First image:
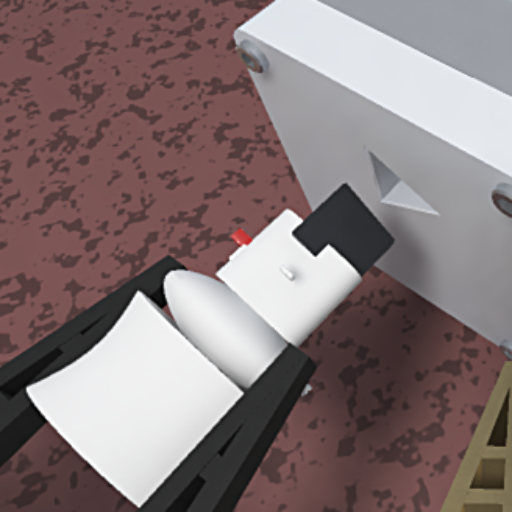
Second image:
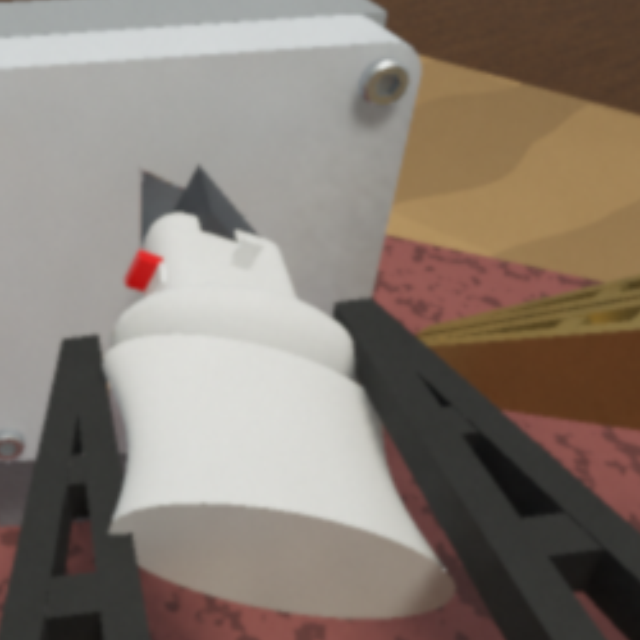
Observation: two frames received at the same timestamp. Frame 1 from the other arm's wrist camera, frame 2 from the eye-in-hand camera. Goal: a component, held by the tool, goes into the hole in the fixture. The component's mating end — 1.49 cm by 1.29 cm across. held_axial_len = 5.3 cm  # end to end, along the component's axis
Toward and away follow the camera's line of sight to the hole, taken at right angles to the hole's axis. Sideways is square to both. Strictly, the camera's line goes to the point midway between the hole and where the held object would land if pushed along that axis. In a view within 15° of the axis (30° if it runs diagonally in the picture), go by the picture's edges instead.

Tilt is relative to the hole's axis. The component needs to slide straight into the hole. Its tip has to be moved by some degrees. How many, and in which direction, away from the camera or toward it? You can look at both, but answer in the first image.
5.5 degrees, away from the camera.
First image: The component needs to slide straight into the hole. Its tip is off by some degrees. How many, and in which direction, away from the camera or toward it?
5.5 degrees, toward the camera.
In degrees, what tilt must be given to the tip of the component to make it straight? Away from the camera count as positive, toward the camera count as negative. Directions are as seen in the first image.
+5.5°
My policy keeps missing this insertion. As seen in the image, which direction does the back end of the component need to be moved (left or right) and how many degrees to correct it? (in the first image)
Right, 2.5 degrees
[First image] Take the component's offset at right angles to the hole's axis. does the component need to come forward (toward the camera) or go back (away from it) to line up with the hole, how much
back, 6.8 mm
